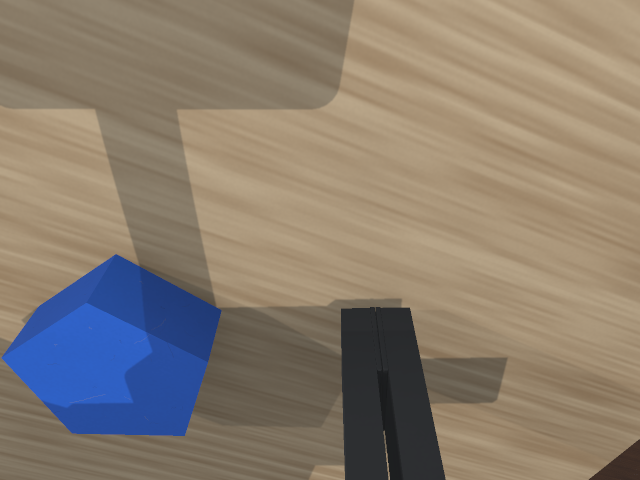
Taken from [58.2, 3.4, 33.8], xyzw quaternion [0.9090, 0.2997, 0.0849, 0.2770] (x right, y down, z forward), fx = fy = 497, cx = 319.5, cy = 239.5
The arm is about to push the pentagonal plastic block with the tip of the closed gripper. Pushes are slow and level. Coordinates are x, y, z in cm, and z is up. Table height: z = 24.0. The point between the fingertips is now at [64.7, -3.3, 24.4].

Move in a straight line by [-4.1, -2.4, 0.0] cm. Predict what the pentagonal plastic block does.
It slides, and turns counterclockwise by about 15° (seen from above).

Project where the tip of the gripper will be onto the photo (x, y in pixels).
[190, 321]

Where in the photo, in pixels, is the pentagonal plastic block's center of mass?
[124, 354]

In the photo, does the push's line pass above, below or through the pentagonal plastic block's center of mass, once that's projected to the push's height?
Above it
